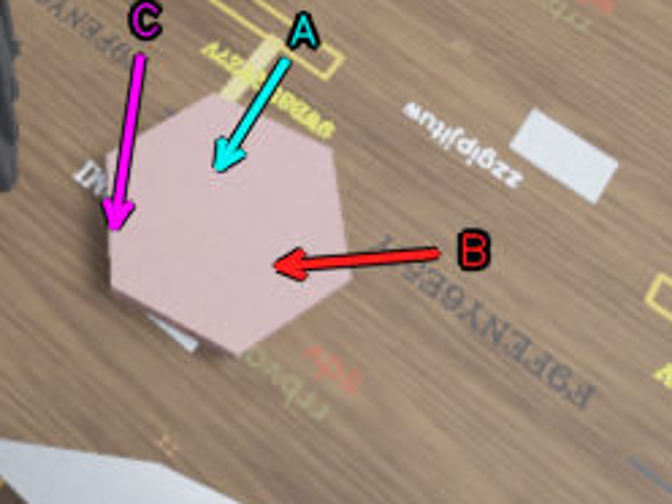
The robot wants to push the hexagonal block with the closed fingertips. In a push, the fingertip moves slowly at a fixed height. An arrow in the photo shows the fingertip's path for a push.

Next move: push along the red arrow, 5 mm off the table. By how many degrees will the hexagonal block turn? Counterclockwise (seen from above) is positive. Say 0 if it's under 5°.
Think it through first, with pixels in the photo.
The push goes from [435, 253] to [279, 266].
In the photo, it goes mostly left.
The center of mass is at [222, 220].
The push's line passes below the center of mass.
Pushing left, below the center of mass, turns it clockwise.
Answer: -9
